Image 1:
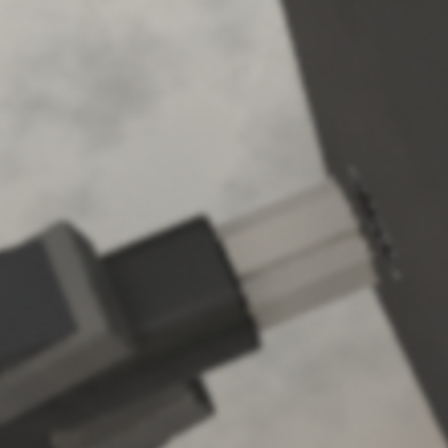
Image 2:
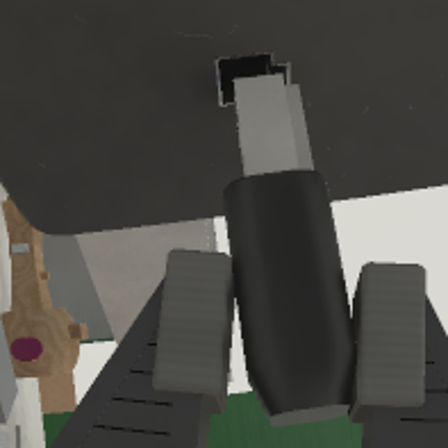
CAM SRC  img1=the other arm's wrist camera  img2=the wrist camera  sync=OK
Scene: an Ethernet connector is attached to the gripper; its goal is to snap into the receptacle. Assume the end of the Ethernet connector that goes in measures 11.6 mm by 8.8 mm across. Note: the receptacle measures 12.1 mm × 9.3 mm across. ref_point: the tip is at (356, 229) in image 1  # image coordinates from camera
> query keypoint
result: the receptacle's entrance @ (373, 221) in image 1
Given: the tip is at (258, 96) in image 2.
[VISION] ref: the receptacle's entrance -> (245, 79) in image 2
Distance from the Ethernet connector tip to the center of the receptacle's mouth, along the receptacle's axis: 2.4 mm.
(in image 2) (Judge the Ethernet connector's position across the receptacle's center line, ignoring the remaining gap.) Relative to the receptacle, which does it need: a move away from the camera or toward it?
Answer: toward

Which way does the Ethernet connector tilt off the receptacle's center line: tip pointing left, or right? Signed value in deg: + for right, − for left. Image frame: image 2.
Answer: 0

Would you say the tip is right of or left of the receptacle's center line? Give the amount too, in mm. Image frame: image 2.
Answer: 1.4 mm right

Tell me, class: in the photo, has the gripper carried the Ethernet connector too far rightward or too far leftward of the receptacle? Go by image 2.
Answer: It has carried it too far rightward.
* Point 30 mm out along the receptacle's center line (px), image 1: (131, 322)
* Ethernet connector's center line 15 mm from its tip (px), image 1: (235, 280)
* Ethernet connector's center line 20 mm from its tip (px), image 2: (279, 230)
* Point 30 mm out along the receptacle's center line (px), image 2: (277, 286)
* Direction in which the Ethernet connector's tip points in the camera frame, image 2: [-0.15, -0.86, 0.49]
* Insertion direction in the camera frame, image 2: [-0.15, -0.86, 0.49]
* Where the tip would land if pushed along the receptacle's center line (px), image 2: (256, 81)
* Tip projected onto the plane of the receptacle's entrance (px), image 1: (375, 222)

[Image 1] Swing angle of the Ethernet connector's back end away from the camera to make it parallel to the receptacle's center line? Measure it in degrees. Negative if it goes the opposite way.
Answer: 0
